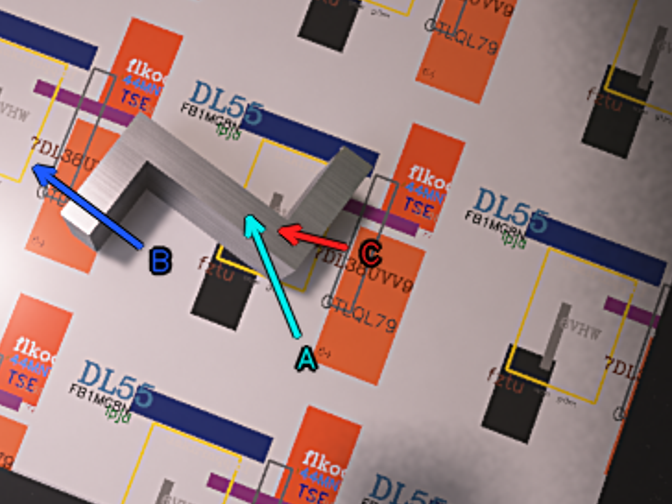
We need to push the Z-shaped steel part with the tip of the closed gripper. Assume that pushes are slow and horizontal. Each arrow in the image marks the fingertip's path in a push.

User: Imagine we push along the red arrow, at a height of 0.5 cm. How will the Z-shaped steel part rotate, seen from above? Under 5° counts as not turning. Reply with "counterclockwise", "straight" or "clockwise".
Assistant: straight
